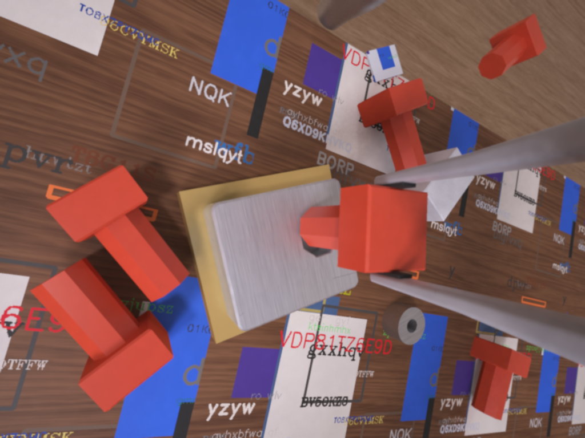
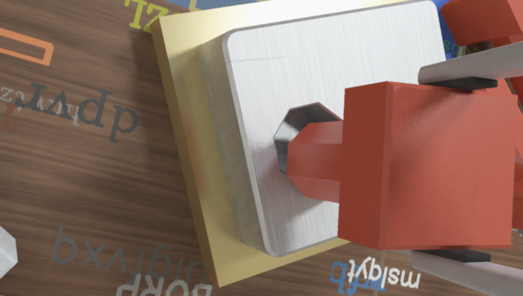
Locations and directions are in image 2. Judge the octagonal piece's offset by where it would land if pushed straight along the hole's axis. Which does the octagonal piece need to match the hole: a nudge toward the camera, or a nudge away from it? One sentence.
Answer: It needs a nudge toward the camera.
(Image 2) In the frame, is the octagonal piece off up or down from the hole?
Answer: down
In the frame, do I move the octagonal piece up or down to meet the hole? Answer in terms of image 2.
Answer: up
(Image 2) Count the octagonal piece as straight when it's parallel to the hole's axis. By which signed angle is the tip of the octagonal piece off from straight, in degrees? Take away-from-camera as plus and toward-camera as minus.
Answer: +2.4°
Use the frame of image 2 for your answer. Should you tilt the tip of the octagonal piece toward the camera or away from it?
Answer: toward
